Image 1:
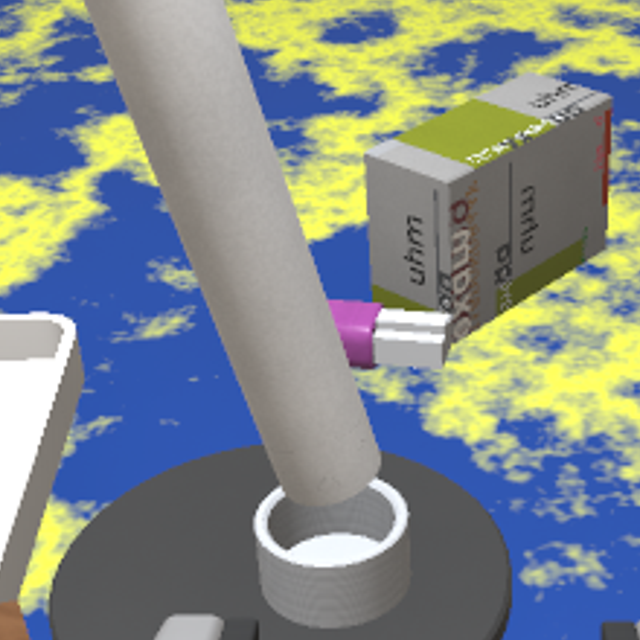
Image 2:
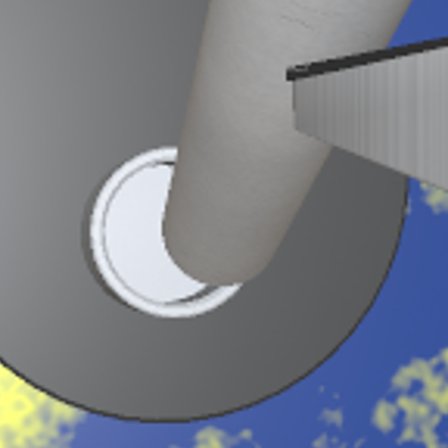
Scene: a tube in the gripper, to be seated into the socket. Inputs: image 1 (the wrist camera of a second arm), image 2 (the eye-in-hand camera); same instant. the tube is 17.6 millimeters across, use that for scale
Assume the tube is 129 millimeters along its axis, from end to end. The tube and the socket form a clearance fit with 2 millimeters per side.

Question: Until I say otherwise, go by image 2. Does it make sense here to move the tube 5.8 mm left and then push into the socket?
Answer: Not yet. Swing the tube's back end 6° right and 11° toward the bottom of the picture, pivoting on its tip. Then make that move, and slide it straight in.
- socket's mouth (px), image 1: (331, 515)
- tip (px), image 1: (330, 469)
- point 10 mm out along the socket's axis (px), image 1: (327, 467)
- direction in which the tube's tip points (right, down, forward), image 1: [0.24, 0.75, 0.62]
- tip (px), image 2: (221, 228)
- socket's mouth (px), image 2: (176, 232)
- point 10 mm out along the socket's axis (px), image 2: (188, 231)
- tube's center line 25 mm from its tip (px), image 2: (235, 189)
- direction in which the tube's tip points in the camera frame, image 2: [-0.13, 0.20, 0.97]
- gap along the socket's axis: 5.3 mm
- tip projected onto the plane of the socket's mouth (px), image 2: (214, 229)
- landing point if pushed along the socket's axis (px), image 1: (332, 494)

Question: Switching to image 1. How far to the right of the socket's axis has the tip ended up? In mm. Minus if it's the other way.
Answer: 0.5
